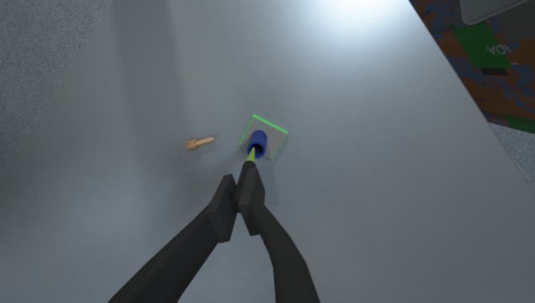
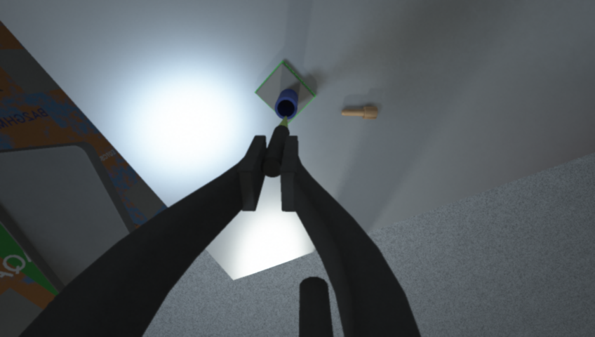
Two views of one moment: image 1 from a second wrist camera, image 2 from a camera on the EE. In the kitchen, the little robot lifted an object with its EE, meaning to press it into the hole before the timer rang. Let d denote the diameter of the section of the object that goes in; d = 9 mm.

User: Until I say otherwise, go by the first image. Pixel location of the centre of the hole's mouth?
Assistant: [256, 150]

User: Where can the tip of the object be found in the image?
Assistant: [253, 148]

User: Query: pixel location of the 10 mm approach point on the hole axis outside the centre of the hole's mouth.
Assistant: [255, 153]

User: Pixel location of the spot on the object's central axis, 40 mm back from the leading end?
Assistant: [249, 166]

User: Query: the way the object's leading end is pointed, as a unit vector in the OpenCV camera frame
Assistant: [0.02, -0.36, 0.93]

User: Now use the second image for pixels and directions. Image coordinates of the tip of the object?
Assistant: [285, 117]

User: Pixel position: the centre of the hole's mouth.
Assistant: [285, 108]

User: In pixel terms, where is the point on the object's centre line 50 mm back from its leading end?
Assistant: [280, 137]

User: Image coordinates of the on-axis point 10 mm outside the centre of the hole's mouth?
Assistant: [285, 111]

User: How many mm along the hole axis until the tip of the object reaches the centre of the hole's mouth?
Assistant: Unclear from this far: about 0 to 17 mm. A closer look would settle it.

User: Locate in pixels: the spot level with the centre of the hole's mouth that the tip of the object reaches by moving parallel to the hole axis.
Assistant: [286, 114]

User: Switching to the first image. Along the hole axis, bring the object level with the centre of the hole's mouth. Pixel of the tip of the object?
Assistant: [254, 145]

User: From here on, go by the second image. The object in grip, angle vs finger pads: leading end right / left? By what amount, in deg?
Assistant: right, 0.5°

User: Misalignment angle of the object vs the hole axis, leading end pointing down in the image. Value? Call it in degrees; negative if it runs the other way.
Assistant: 0.7

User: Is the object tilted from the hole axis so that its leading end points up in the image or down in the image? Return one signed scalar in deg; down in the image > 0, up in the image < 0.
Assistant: 0.7

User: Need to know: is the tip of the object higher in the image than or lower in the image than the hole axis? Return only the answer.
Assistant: lower

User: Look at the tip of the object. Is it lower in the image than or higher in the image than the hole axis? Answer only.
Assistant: lower

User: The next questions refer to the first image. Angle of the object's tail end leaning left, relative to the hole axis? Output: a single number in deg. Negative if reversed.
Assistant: -0.8

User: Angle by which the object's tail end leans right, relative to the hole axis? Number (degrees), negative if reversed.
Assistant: 0.8
